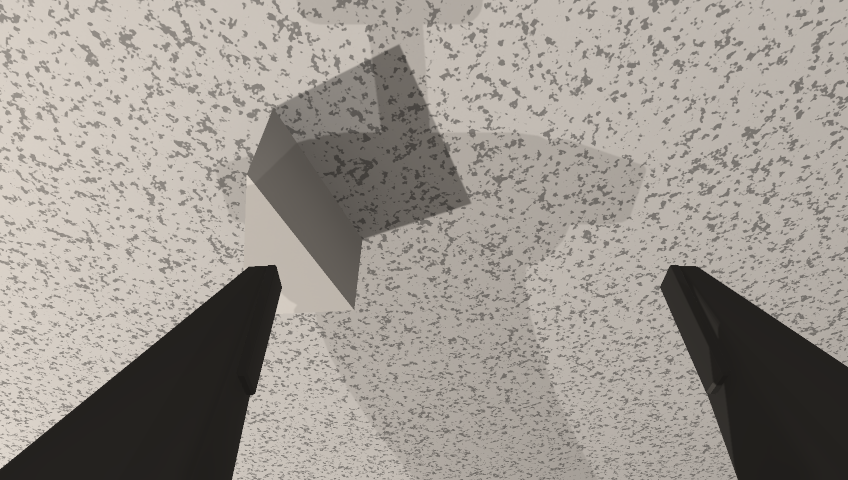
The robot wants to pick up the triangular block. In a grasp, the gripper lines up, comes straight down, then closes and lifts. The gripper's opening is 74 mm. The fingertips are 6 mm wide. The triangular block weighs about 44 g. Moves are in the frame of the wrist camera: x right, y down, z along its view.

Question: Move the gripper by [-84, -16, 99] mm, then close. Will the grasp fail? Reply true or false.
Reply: true

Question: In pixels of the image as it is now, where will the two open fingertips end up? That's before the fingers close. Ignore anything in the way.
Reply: [128, 216] and [324, 216]

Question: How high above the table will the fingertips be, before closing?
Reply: 8 mm
